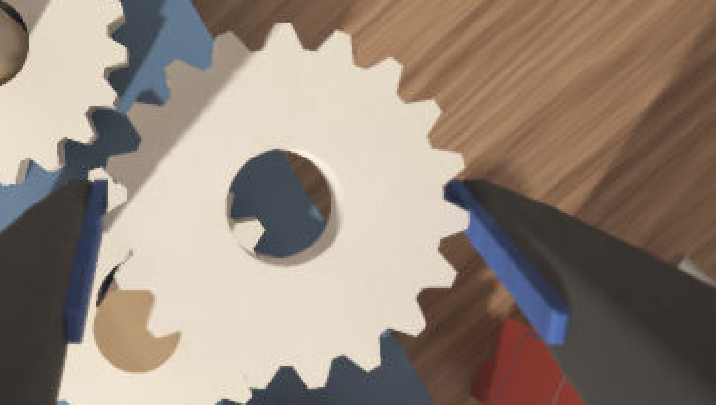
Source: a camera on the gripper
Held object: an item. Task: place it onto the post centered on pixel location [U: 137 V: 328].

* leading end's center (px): [276, 203]
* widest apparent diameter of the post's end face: 88 px
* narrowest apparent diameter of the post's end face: 87 px
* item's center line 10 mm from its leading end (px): [284, 206]
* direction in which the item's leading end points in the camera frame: [0.00, 0.00, 1.00]
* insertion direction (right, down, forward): [0.00, 0.00, 1.00]
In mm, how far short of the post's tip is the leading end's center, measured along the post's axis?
Can't tell exactly when looking along the axis: probably 0 to 8 mm. A look from the side would settle it.
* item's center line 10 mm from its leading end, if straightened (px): [284, 206]
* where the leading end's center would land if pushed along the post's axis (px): [275, 203]
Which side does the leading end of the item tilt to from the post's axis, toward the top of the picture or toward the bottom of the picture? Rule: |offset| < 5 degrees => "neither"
neither
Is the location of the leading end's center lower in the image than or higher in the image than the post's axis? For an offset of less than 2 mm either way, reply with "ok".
higher
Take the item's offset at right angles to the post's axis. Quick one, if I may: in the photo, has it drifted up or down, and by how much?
Up, 19.6 mm
